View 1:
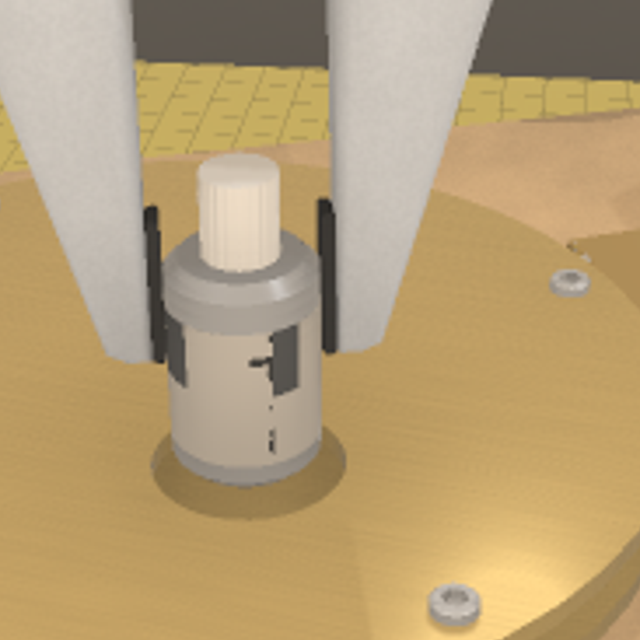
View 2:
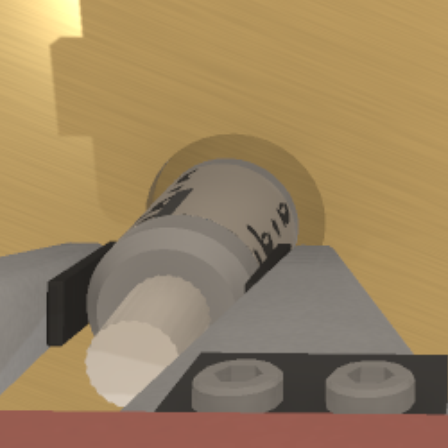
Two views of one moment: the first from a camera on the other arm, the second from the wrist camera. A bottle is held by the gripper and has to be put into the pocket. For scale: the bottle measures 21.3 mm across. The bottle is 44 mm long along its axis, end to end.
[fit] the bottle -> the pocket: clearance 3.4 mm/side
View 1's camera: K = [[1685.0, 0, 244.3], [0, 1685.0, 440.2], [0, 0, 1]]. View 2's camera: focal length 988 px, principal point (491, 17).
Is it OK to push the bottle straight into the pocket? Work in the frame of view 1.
Yes. It's lined up and straight, so push it straight in.
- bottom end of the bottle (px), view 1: (247, 451)
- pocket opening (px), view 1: (248, 460)
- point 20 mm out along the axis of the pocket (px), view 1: (244, 342)
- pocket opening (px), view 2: (235, 220)
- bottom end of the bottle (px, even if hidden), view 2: (232, 220)
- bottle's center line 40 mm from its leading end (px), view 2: (146, 346)
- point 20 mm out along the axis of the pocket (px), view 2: (199, 273)
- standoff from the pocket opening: 1.3 mm
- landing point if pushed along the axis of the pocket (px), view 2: (234, 217)
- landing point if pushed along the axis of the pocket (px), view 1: (247, 458)
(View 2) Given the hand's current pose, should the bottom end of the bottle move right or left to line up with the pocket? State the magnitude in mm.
right, 0.2 mm
